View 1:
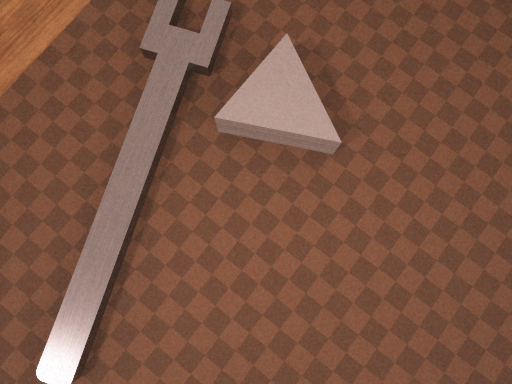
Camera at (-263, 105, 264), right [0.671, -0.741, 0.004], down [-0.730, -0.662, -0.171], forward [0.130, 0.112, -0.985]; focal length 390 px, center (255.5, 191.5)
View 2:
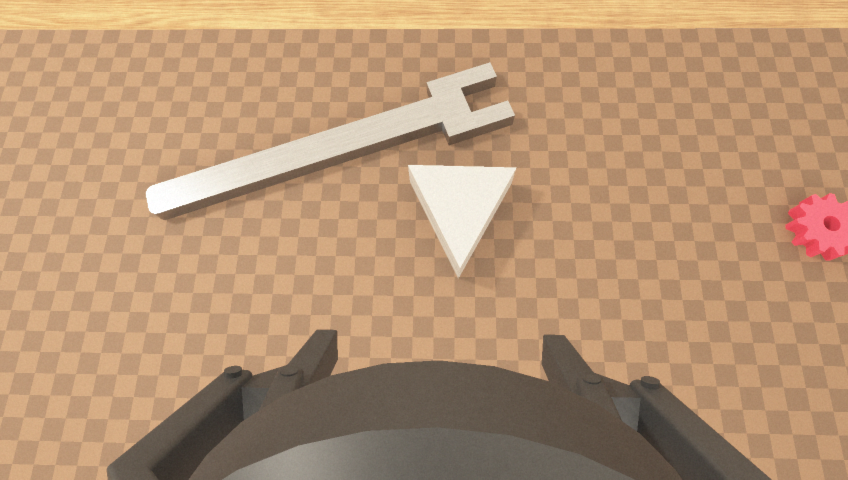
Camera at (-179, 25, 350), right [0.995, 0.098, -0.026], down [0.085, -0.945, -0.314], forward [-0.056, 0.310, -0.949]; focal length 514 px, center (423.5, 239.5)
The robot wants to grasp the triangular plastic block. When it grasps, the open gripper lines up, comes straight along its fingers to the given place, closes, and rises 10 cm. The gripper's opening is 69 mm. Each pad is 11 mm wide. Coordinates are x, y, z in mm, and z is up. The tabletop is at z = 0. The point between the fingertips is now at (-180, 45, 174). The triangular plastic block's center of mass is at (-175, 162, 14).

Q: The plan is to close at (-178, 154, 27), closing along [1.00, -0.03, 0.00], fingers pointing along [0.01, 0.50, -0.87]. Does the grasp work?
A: No.
